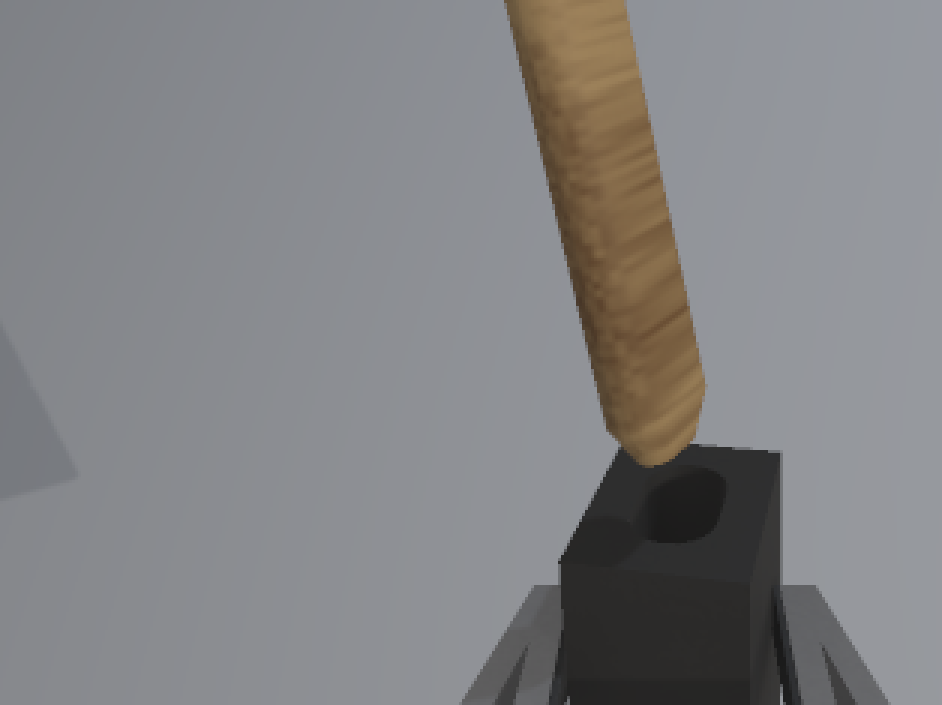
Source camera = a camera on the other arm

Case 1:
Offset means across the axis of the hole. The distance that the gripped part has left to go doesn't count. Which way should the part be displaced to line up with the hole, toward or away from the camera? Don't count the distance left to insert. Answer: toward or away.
away
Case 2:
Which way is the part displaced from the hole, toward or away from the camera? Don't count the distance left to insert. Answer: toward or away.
toward
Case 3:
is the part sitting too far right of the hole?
no
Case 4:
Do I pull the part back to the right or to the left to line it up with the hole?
right
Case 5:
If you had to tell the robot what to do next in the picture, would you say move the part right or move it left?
I'd say move it right.
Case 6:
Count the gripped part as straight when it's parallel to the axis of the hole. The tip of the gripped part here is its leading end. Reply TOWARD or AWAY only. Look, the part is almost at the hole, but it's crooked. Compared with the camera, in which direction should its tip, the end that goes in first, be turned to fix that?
AWAY
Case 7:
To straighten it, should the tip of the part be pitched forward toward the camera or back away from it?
The tip should be pitched back away from the camera.
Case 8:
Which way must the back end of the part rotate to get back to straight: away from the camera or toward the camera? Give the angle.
Toward the camera, 4°
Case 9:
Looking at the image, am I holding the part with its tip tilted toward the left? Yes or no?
No
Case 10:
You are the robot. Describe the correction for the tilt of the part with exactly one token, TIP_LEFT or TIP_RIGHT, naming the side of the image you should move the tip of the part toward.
TIP_LEFT
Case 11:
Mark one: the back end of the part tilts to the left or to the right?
left
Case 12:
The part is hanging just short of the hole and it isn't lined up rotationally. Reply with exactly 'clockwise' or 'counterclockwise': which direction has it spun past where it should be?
clockwise
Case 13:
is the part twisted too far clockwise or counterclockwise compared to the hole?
clockwise
